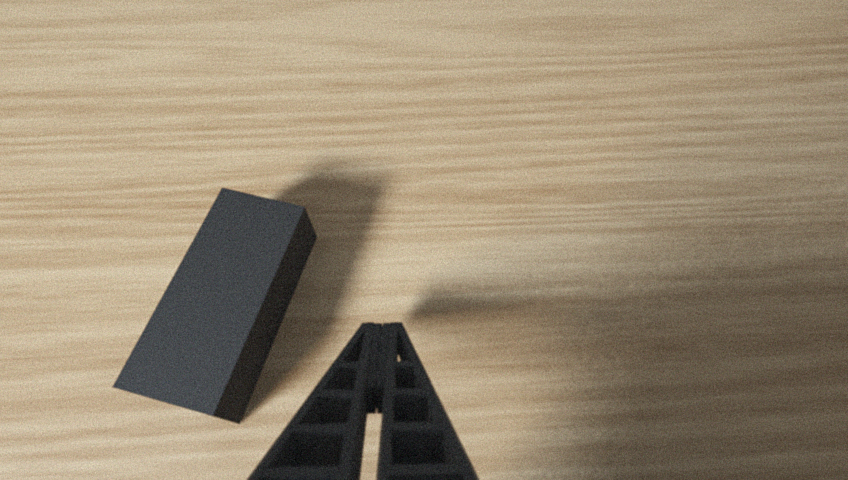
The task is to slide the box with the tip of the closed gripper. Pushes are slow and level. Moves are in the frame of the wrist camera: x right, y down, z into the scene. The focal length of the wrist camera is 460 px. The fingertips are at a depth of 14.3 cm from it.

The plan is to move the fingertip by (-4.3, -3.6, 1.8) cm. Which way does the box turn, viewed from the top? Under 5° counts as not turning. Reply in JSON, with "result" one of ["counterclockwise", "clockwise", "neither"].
{"result": "counterclockwise"}

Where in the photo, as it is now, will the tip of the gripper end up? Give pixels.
(263, 221)
